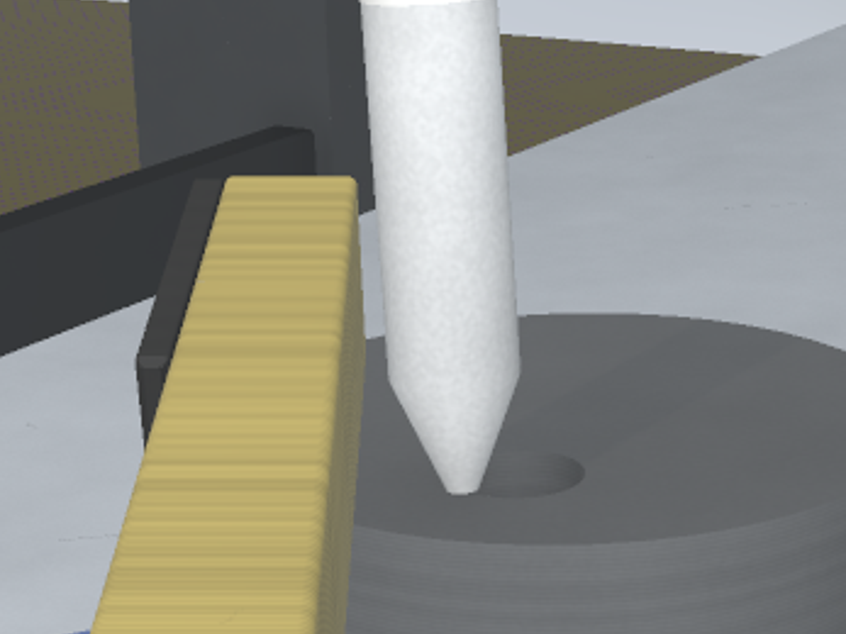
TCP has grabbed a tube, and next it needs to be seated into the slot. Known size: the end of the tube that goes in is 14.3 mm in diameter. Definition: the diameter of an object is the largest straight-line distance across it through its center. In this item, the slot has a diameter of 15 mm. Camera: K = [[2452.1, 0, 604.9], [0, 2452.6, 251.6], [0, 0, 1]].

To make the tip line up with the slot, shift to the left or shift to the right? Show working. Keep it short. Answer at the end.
Tip at [462, 488], slot at [518, 474]
Gap along the axis ≈ 0.3 mm
Pushed straight in, it lands at [462, 491]
Its miss has a component of 56.4 px to the left
Scale that way ≈ 9.06 px/mm
Offset = 56.4 / 9.06 = 6.2 mm
Answer: right
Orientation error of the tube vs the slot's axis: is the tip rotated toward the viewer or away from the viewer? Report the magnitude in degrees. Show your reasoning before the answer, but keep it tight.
Tip at [462, 488]
30 mm back along its center line: [444, 220]
If it were straight, that would be at [453, 223]
The difference has a component of 4.4 px away from the viewer
At about 2.36 px/mm, that's 4.4 / 2.36 = 1.9 mm
Its top leans asin(1.9 / 30) = 4° that way, so its tip points toward the viewer
Answer: 4° toward
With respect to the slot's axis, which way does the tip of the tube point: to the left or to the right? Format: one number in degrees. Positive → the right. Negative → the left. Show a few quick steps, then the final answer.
Tip at [462, 488]
30 mm back along its center line: [444, 220]
If it were straight, that would be at [453, 223]
The difference has a component of 9.1 px to the left
At about 9.39 px/mm, that's 9.1 / 9.39 = 1.0 mm
Its top leans asin(1.0 / 30) = 2° that way, so its tip points to the right
Answer: 2
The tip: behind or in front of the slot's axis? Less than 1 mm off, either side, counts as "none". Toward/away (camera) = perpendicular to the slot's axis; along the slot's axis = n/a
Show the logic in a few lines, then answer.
Tip at [462, 488], slot at [518, 474]
Gap along the axis ≈ 0.3 mm
Pushed straight in, it lands at [462, 491]
Its miss has a component of 15.1 px toward the viewer
Scale that way ≈ 3.2 px/mm
Offset = 15.1 / 3.2 = 4.7 mm
Answer: in front
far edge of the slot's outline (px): [517, 451]
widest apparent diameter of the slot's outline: 134 px
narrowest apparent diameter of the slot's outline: 47 px
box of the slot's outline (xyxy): [451, 451, 585, 498]
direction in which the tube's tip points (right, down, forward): [0.05, 0.98, 0.20]
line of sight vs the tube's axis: 73°
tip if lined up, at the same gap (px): [518, 471]
